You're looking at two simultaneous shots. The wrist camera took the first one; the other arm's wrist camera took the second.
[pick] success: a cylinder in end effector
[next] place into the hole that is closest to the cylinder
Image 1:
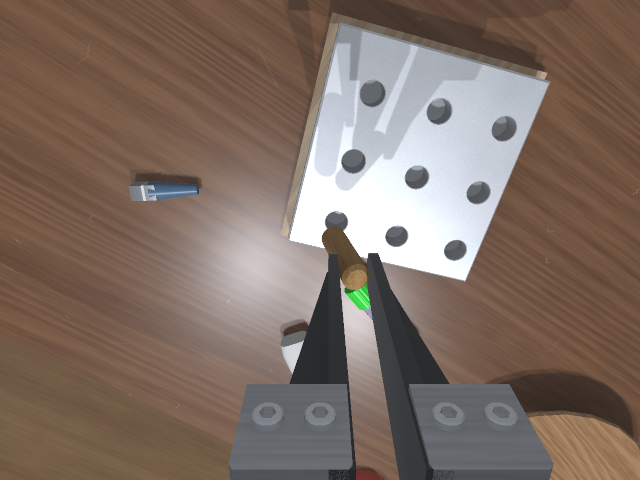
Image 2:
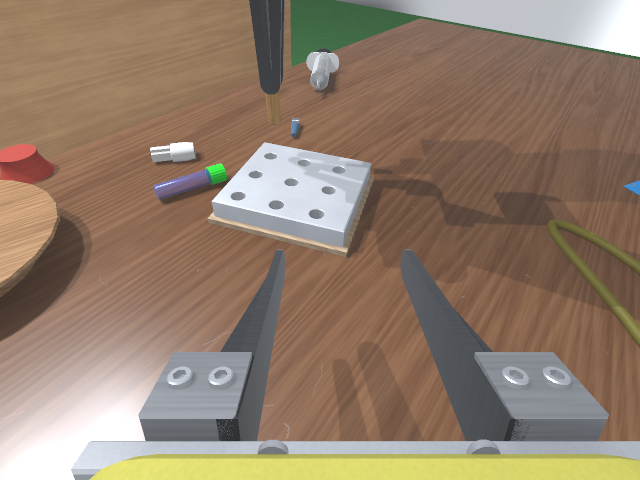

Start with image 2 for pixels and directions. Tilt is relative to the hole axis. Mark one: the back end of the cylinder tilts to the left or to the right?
left
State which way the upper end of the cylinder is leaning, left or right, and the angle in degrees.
Left, 2.9 degrees
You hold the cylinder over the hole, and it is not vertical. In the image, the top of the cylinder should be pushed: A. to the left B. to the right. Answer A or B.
B
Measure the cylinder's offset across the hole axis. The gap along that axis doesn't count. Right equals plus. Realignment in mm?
-5 mm
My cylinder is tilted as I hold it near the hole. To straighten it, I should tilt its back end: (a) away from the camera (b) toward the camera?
a
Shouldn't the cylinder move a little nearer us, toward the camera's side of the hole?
Yes
